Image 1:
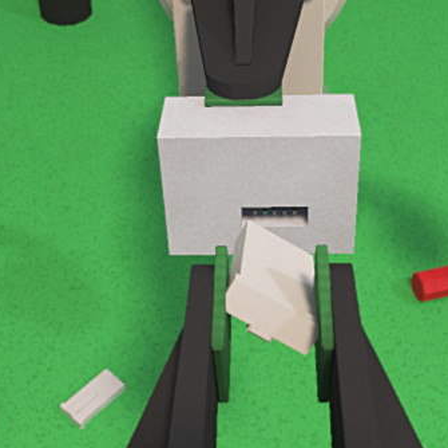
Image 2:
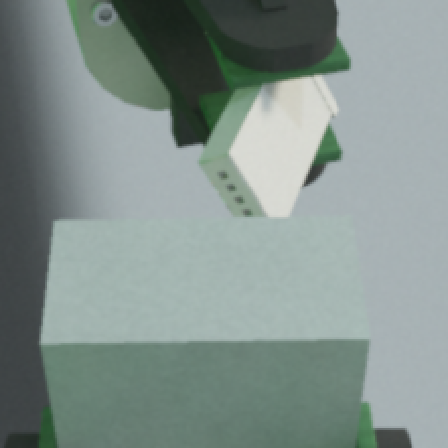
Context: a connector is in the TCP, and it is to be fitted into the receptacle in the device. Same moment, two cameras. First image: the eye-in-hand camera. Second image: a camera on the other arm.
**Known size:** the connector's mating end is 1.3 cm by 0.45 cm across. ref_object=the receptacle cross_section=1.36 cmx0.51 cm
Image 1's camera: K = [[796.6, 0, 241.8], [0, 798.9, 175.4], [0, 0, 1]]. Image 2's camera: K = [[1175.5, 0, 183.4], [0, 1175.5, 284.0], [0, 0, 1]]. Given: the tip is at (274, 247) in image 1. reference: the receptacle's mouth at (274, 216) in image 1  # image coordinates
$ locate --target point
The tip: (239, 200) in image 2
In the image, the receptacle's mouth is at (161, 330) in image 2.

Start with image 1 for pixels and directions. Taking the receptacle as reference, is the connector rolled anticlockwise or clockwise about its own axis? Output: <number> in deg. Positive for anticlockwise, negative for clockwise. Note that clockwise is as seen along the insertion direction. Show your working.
Across its tip, its midline runs from (241, 229) to (306, 265)
Matched to the receptacle, that would run from (237, 247) to (311, 247)
So it's rolled about 31° clockwise
So: -31
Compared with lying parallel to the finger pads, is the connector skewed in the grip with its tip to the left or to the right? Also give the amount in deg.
1 degree right
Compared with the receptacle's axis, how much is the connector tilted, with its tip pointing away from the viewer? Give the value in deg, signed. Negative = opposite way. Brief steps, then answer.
If it were straight, the connector would be seen about 39° from end-on
It's seen about 20° from end-on
Its rear end leans 39 - 20 = 19° toward the viewer, so its tip points away from the viewer
So: 19
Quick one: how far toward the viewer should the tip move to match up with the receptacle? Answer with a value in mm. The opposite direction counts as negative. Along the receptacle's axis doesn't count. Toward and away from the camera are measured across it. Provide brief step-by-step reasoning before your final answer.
Image 1: tip at (274, 247), receptacle at (274, 216)
Image 2: tip at (239, 200), receptacle at (161, 330)
Let g be the gap along the axis, d the offset away from image 1's camera, and s the offset to the right in image 1
s ≈ -0.2 mm
In image 1 it looks 5.4 mm out along the axis: 0.6 g + 0.8 d = 5.4
In image 2 it looks 15.7 mm out along the axis: 0.75 g - 0.03 d + 0.66 s = 15.7
Solving: g = 20.8 mm, d = -8.8 mm
So: -8.8
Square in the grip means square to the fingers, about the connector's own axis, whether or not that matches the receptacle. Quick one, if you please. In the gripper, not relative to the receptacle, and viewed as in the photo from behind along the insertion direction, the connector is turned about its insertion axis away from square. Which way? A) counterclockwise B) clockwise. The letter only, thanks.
B
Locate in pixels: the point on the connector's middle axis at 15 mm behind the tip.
(272, 281)
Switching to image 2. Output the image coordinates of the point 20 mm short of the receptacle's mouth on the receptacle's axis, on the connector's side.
(163, 204)
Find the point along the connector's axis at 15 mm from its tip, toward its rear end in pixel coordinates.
(273, 127)
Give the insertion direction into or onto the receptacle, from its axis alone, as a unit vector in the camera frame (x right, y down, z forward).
[0.00, 0.72, -0.69]
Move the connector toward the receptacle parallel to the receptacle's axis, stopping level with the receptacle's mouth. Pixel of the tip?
(245, 330)
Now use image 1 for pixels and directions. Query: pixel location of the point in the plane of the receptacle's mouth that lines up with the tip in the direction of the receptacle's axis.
(272, 180)
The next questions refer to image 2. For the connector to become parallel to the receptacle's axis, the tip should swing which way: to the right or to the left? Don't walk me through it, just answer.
right
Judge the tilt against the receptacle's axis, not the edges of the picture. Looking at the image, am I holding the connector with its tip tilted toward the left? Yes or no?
Yes
